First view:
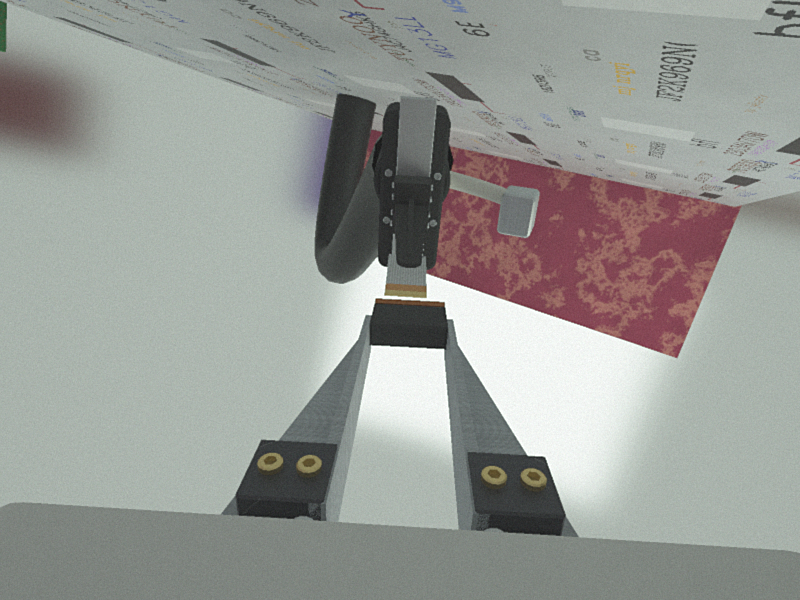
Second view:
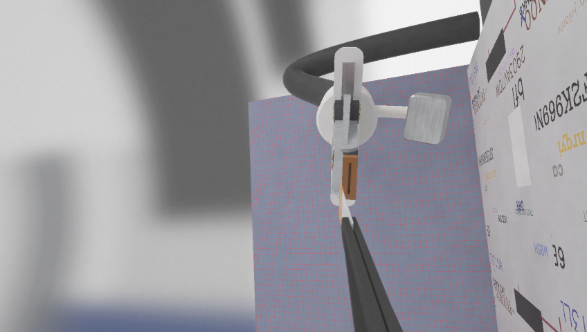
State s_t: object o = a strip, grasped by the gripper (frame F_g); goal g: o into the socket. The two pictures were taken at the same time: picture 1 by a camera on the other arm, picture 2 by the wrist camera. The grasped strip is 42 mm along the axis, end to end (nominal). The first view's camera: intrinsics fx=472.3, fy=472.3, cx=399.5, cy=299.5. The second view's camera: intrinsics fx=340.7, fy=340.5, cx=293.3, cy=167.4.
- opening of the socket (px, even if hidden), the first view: (409, 310)
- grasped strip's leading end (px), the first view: (405, 296)
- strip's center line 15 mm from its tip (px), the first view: (406, 280)
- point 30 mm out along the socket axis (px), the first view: (411, 283)
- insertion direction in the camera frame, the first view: [-0.04, 0.38, -0.92]
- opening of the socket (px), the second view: (349, 179)
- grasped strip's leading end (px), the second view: (340, 200)
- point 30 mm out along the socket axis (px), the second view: (349, 199)
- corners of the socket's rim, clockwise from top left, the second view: (348, 163), (351, 163), (349, 194), (347, 194)
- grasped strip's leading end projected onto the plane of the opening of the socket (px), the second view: (341, 181)
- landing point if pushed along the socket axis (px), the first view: (403, 320)
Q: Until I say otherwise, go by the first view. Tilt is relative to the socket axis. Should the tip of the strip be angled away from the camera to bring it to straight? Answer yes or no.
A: no
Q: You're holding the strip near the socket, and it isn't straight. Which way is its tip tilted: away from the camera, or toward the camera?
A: away
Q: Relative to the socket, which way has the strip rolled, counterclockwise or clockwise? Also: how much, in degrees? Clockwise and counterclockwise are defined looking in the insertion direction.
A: 1° counterclockwise
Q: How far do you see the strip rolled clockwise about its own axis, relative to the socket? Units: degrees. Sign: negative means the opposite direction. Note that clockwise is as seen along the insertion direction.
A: -1
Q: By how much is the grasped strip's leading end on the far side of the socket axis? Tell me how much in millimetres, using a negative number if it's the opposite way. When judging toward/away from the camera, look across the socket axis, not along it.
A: 5
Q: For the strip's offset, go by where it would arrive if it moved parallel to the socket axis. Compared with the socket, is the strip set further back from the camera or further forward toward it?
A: Further back
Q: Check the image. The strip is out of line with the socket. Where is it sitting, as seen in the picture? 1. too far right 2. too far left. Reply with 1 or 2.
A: 2
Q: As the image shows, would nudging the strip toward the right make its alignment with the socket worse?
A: No
